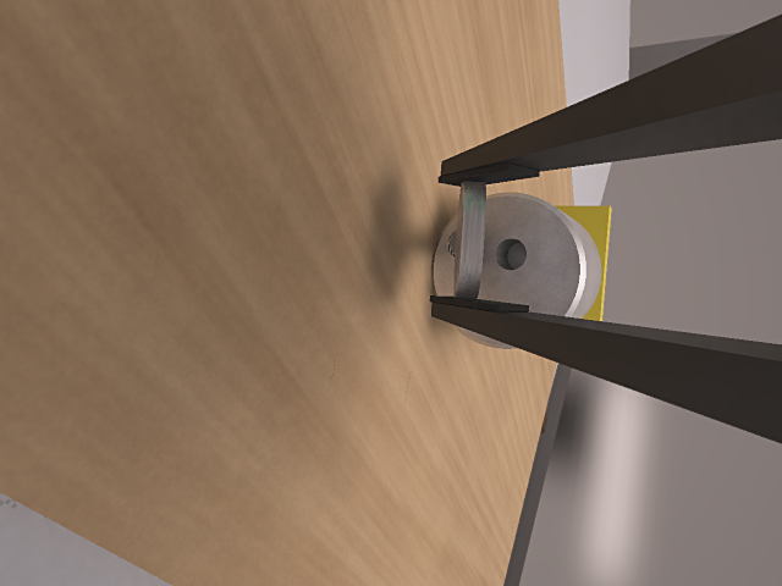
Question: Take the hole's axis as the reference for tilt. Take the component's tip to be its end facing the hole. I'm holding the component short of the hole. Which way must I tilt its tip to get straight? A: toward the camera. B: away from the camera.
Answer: A

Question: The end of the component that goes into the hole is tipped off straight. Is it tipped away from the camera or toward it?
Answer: away

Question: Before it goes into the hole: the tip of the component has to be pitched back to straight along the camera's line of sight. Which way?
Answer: Toward the lens

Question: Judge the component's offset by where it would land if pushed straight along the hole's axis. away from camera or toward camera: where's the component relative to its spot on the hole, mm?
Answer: away from camera, 12.9 mm

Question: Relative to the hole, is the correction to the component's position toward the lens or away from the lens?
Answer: Toward the lens

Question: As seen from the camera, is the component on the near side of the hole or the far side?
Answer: far
